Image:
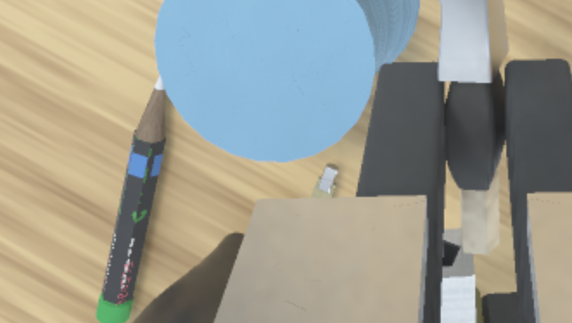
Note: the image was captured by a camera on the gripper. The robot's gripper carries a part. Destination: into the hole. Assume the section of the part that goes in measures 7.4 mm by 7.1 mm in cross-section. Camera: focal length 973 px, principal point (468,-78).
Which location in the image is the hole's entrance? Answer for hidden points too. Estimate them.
(435,253)
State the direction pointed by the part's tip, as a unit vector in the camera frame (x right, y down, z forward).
[0.02, 0.98, 0.18]
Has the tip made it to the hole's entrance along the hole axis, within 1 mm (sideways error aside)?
Yes
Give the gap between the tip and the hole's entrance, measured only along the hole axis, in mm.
0.6
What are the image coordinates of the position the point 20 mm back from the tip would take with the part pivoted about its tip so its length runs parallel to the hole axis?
(476,151)
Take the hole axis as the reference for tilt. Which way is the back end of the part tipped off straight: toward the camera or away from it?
The back end is tipped away from the camera.
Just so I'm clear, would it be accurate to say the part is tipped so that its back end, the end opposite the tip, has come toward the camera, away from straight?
No
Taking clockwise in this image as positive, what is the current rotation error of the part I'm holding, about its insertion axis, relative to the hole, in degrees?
+14°
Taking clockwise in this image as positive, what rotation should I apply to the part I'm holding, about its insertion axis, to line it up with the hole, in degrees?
-14°
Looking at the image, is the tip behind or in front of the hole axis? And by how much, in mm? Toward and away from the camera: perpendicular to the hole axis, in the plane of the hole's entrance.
0.9 mm behind
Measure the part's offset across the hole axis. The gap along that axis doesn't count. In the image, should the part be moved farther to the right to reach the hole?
No
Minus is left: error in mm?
8.1 mm
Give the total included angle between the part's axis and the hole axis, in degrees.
8
